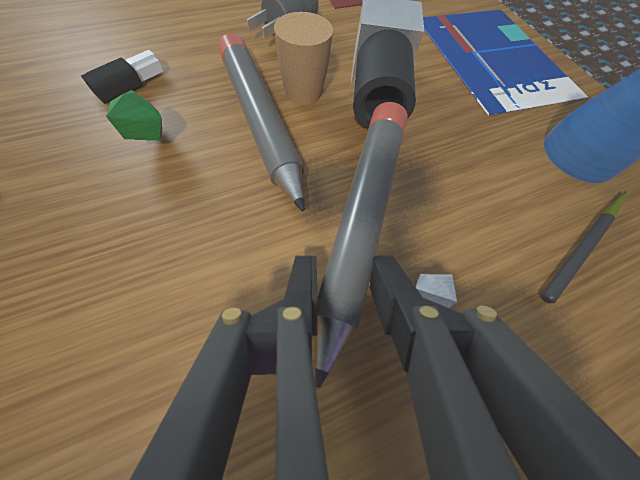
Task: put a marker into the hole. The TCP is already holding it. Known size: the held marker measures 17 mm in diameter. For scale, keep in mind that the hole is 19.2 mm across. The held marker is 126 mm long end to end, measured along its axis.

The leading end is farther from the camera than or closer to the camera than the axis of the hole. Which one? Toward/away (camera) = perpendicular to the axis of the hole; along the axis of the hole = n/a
farther

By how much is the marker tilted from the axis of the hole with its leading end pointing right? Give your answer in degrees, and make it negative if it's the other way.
10

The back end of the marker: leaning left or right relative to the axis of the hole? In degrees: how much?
10° left

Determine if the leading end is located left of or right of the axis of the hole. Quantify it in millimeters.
3.3 mm right
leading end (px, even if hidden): [390, 115]
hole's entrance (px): [383, 105]
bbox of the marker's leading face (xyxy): [375, 102, 405, 127]
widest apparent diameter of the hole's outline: 39 px
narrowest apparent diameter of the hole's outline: 32 px
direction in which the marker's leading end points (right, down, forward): [0.29, -0.87, 0.39]
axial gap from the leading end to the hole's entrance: 5.7 mm
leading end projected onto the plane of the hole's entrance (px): [390, 107]
